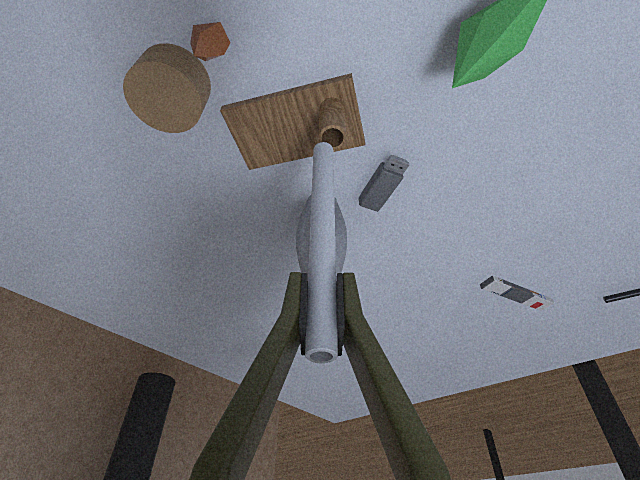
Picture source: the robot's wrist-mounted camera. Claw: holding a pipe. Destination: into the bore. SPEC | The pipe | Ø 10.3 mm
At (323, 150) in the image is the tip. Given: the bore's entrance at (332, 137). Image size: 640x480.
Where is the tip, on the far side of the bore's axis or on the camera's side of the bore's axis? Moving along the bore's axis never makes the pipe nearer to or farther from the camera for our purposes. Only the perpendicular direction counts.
Far side

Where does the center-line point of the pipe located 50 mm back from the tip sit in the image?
(322, 218)

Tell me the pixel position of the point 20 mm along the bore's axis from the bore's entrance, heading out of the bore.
(333, 160)

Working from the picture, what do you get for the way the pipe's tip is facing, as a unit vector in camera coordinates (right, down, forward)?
[0.01, -0.73, 0.68]

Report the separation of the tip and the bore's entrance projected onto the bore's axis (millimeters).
5.1 mm

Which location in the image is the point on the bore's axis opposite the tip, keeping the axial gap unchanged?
(332, 143)

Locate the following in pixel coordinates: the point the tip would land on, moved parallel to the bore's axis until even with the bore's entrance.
(323, 145)

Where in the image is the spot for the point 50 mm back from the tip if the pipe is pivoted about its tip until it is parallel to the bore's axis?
(322, 218)
